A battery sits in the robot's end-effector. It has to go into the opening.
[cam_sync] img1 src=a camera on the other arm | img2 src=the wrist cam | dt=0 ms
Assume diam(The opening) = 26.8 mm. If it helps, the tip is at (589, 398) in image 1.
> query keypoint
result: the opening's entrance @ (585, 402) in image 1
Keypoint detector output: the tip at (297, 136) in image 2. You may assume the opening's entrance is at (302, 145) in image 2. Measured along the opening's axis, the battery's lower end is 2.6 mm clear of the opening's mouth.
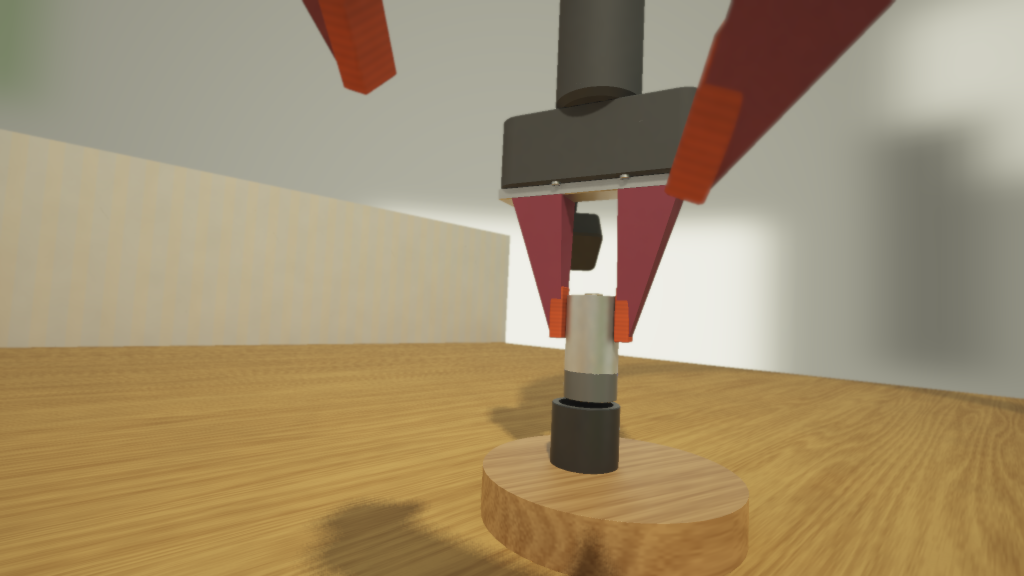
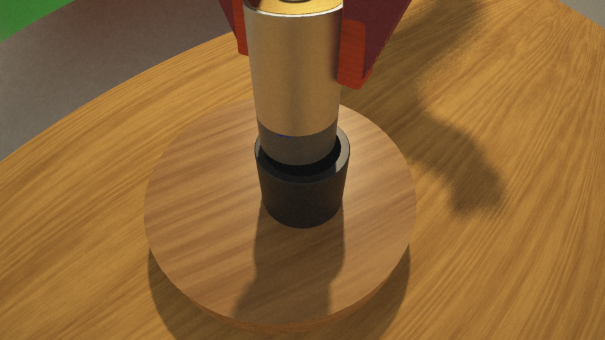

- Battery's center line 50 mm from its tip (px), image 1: (593, 295)
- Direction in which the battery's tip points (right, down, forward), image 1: [-0.05, 1.00, -0.06]
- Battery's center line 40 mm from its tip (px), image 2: (296, 30)
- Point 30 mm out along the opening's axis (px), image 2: (302, 72)
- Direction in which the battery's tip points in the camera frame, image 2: [0.00, 0.63, 0.78]
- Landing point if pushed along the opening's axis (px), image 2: (297, 142)
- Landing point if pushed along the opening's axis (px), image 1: (589, 403)
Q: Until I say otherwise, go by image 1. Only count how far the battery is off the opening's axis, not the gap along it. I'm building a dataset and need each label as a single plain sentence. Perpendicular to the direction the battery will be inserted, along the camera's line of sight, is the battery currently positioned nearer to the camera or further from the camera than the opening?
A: It is positioned nearer to the camera.
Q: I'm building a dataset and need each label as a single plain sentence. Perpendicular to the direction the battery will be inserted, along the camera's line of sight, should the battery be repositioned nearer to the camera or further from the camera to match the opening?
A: It should be repositioned further from the camera.
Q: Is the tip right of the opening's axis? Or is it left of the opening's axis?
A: Right
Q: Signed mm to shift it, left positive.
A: 2 mm
